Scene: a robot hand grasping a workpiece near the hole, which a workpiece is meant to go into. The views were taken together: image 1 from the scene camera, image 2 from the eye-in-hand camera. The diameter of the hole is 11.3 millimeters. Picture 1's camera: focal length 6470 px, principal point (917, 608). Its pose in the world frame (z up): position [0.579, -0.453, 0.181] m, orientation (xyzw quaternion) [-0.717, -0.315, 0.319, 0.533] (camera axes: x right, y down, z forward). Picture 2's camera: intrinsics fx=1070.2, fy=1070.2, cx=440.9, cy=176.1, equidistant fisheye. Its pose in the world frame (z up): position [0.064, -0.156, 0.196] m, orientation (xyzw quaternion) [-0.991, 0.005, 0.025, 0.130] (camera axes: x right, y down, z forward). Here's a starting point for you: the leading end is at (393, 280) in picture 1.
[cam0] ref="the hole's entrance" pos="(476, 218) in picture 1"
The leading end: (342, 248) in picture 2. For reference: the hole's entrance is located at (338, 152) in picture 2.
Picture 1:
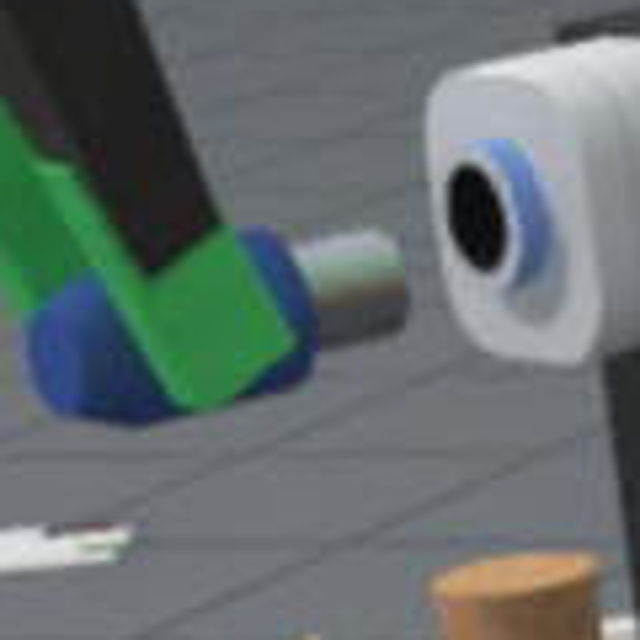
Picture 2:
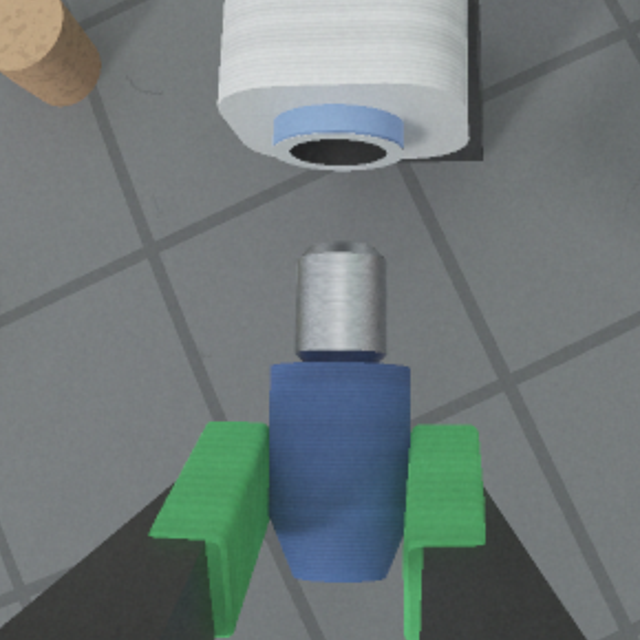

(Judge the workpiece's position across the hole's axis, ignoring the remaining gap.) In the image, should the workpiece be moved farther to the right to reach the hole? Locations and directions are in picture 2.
No
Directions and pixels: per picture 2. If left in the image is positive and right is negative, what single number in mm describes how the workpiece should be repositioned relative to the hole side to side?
+1 mm
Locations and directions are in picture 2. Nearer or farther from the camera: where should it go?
nearer
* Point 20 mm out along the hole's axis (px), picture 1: (303, 259)
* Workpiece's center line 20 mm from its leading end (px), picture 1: (218, 322)
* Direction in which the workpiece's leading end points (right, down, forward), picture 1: [0.79, -0.23, 0.56]
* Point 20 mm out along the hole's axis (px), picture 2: (335, 325)
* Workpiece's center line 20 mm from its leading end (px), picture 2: (340, 420)
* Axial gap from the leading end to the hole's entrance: 10 mm
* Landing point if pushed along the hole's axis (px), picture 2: (343, 162)
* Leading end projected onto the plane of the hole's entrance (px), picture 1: (482, 258)
